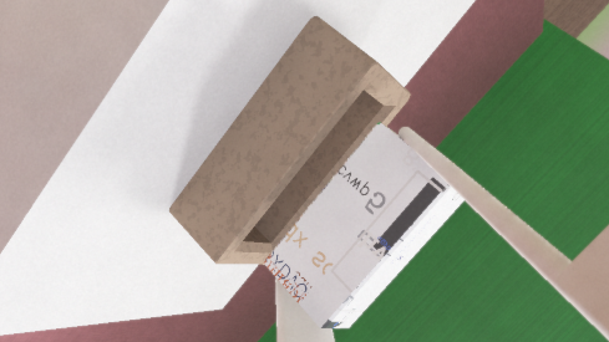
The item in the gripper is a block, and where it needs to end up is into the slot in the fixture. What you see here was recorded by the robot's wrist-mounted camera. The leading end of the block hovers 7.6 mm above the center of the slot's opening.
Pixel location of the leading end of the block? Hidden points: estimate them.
(330, 198)

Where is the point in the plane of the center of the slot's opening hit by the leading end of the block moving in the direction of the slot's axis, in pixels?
(310, 179)

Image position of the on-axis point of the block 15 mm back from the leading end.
(370, 237)

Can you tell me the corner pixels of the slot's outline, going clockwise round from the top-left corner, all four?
(366, 91), (389, 109), (275, 248), (242, 246)

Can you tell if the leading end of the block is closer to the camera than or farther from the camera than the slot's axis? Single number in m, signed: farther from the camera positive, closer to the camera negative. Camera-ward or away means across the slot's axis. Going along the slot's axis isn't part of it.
-0.0019

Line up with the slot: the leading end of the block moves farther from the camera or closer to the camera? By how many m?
0.0019 m farther

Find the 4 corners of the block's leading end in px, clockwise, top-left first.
(376, 123), (396, 137), (290, 263), (265, 259)

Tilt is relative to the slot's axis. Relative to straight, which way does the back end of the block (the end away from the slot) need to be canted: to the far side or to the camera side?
Far side

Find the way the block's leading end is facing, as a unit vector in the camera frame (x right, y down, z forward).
[-0.59, -0.64, 0.49]

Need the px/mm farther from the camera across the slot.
1.5
